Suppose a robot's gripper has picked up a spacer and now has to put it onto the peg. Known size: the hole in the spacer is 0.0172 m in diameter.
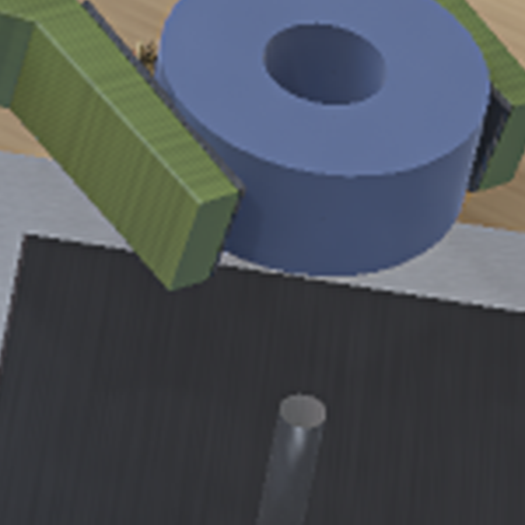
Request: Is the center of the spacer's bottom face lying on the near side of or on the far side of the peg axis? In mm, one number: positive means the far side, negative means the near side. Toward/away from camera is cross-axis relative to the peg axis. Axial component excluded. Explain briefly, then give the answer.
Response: Bottom at (303,165), peg at (302,411)
Gap along the axis ≈ 55.2 mm
Pushed straight on, it lands at (252,434)
Its miss has a component of 33.1 px to the near side
Scale that way ≈ 4.71 px/mm
Offset = 33.1 / 4.71 = 7.0 mm
So: -7.0
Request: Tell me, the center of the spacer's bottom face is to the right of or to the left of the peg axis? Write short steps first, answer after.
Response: Bottom at (303,165), peg at (302,411)
Gap along the axis ≈ 55.2 mm
Pushed straight on, it lands at (252,434)
Its miss has a component of 45.4 px left
Scale that way ≈ 6.61 px/mm
Offset = 45.4 / 6.61 = 6.9 mm
So: Left
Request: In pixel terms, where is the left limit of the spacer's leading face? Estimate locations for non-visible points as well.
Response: (145,133)
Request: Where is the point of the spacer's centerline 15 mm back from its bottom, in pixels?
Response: (320,85)
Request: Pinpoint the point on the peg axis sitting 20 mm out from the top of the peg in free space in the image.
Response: (322,318)
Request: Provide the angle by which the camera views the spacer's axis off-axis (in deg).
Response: 49°
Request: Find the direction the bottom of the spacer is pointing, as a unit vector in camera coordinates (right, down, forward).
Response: [-0.11, 0.74, 0.67]
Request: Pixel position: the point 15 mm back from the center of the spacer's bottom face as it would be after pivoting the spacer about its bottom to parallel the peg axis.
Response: (319,85)
